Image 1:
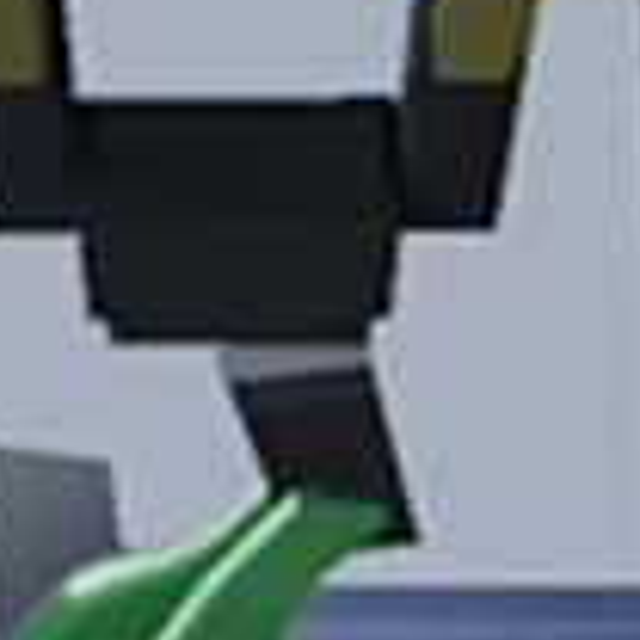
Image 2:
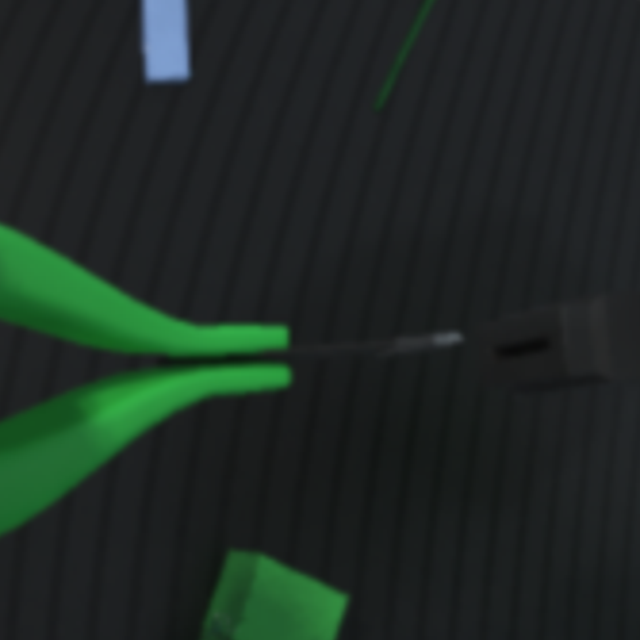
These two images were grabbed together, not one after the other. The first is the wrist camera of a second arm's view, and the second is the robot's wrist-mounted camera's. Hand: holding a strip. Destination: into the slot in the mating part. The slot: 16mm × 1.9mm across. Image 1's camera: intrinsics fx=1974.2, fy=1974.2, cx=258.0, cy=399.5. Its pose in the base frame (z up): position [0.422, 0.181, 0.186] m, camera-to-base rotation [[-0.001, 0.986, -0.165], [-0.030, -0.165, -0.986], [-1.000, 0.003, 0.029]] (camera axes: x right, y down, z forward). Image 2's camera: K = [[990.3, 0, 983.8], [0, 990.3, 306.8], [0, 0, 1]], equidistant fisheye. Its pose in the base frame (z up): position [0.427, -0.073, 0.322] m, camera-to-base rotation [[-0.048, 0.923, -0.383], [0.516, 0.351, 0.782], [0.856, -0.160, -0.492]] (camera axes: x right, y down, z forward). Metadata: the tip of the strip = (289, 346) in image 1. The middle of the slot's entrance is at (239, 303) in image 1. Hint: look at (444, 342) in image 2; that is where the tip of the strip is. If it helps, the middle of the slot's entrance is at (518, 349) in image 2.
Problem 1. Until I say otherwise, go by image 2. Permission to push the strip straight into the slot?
Not yet. Swing the strip's rear end 11.5° nearer to the camera, pivoting on its tip. Move the strip 1.6 mm toward the bottom of the picture and 5.0 mm nearer to the camera. Then slide it straight in.
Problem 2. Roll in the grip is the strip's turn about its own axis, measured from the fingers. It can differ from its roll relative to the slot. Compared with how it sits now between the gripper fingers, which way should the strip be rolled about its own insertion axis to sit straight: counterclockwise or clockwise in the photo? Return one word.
clockwise
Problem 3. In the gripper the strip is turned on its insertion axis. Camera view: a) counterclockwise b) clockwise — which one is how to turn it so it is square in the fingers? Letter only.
b
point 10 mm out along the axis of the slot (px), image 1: (240, 361)
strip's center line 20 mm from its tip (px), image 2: (317, 352)
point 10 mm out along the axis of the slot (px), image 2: (464, 352)
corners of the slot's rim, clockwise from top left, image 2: (490, 348), (548, 336), (549, 350), (491, 361)
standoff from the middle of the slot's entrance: 10.5 mm
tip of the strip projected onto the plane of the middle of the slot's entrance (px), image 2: (500, 339)
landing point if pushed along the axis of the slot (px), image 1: (291, 285)
